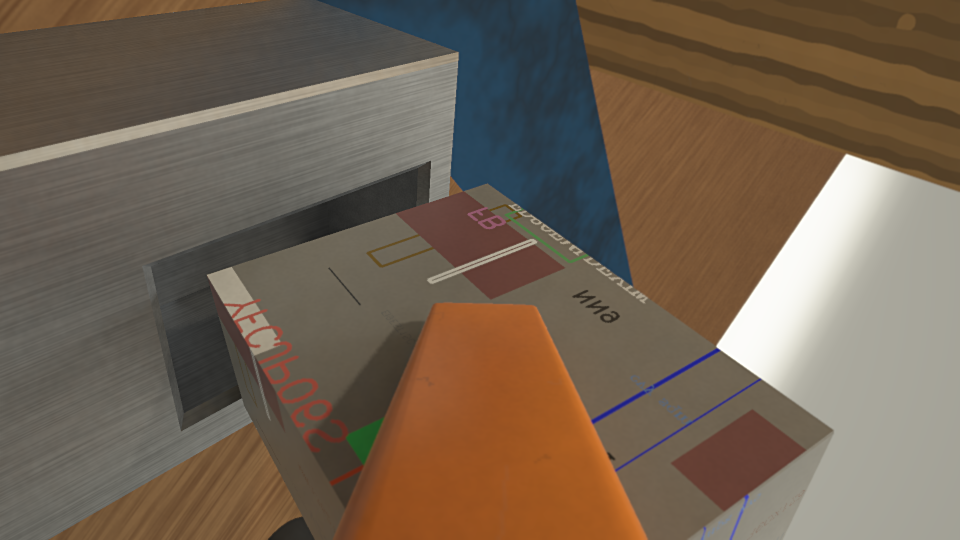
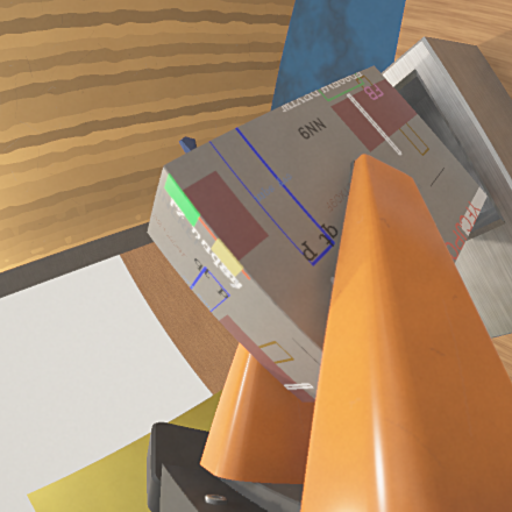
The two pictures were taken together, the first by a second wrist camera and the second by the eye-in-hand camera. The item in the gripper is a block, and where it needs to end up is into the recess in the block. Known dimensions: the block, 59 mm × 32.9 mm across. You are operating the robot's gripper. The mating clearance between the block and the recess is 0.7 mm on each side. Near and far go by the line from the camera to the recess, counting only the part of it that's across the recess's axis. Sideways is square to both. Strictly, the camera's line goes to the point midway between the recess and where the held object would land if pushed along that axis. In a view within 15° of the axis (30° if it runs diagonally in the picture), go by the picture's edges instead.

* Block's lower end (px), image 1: [368, 291]
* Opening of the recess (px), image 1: [315, 286]
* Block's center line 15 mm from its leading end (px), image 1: [404, 331]
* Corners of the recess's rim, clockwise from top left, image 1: [156, 271], [424, 171], [418, 295], [189, 418]
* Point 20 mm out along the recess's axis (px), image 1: [378, 332]
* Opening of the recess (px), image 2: [422, 168]
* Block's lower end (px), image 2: [401, 155]
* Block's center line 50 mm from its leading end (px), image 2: [321, 232]
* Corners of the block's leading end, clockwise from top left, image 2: [374, 65], [487, 195], [424, 233], [325, 121]
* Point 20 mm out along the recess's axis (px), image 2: [393, 181]
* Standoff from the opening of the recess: 8.3 mm
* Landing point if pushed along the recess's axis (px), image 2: [413, 151]
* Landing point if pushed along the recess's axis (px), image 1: [343, 273]
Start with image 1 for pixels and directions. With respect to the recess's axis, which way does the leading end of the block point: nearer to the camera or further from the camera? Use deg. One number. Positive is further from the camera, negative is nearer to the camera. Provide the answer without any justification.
9
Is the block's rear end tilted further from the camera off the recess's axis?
No
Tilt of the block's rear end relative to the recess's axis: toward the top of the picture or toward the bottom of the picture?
Down
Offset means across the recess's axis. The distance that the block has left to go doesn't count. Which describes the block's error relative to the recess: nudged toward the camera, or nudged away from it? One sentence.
It's nudged away from the camera.
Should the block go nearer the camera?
Yes
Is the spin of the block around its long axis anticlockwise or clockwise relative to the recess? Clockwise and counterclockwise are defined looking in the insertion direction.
Anticlockwise
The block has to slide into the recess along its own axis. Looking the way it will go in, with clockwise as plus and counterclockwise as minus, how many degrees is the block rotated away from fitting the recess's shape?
-5°
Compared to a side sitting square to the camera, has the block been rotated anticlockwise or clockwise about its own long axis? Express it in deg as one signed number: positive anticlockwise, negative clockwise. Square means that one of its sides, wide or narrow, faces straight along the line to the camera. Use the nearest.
-27
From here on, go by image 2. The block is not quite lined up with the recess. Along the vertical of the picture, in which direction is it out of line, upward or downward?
Upward
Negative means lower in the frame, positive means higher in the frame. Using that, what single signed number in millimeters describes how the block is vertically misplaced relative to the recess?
+7.2 mm
